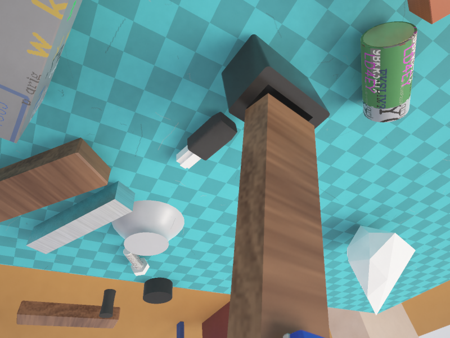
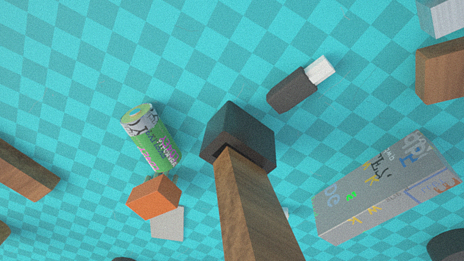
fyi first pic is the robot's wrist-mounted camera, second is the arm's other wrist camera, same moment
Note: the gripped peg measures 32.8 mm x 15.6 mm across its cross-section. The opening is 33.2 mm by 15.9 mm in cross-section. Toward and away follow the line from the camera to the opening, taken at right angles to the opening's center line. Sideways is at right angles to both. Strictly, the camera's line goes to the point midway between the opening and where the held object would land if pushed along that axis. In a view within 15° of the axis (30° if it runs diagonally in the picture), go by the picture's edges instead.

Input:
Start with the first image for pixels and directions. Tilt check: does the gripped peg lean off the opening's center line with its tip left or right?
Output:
Right
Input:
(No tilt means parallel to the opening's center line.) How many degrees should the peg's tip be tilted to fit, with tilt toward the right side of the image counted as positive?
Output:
-16°
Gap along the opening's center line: 4.1 mm
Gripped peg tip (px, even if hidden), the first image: [280, 116]
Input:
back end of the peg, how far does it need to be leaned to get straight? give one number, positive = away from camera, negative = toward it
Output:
-9°
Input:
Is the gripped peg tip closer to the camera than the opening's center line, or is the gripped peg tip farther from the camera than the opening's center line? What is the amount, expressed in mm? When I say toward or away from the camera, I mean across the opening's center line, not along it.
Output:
Closer, 1.3 mm
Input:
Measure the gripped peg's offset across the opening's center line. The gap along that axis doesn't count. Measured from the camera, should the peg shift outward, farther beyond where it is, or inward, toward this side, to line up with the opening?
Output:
Outward
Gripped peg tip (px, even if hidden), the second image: [239, 166]
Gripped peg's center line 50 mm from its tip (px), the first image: [280, 208]
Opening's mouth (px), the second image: [237, 161]
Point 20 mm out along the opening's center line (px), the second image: [236, 183]
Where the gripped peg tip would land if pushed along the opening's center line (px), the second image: [239, 162]
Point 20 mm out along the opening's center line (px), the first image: [290, 137]
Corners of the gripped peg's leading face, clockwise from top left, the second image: [227, 147], [262, 170], [250, 184], [215, 162]
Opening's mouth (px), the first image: [280, 112]
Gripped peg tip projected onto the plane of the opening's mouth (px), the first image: [278, 111]
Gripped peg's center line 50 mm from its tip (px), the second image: [253, 214]
